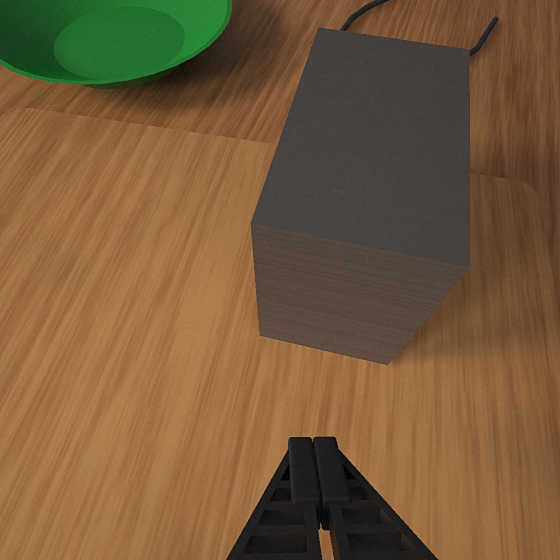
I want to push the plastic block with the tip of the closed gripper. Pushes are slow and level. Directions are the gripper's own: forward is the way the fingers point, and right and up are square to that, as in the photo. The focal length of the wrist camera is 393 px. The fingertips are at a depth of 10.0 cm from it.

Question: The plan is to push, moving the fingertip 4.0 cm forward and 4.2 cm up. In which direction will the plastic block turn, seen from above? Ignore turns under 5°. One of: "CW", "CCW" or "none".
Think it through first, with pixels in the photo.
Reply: The push goes from [311, 450] to [303, 258].
In the photo, it goes mostly up.
The center of mass is at [354, 205]. Projected to the push's height, it's at [357, 195].
The push's line passes left of the center of mass.
Pushing up, left of the center of mass, turns it clockwise.
Answer: CW

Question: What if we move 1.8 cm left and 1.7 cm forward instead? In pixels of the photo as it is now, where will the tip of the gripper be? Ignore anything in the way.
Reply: [246, 413]

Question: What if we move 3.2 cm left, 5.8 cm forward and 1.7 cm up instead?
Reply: [215, 313]
